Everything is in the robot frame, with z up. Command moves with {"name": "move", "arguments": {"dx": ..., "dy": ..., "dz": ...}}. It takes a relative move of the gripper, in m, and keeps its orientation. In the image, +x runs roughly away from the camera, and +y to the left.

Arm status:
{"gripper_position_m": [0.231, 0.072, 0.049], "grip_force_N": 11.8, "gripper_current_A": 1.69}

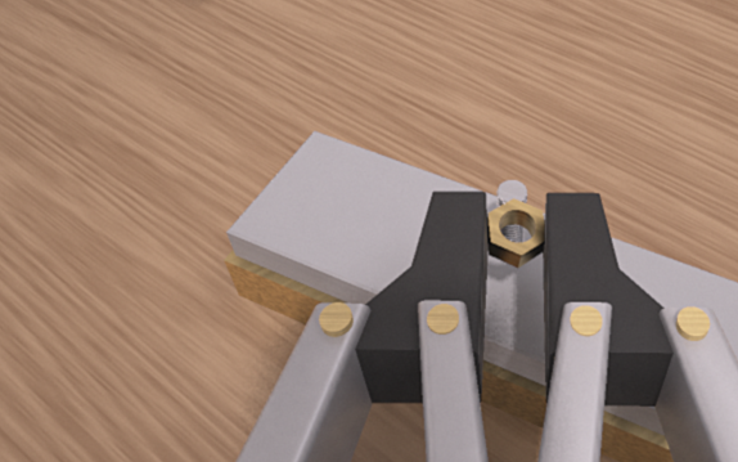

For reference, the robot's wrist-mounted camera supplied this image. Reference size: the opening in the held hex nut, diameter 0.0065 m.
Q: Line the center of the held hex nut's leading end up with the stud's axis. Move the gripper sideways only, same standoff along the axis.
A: {"name": "move", "arguments": {"dx": 0.013, "dy": 0.001, "dz": 0.000}}
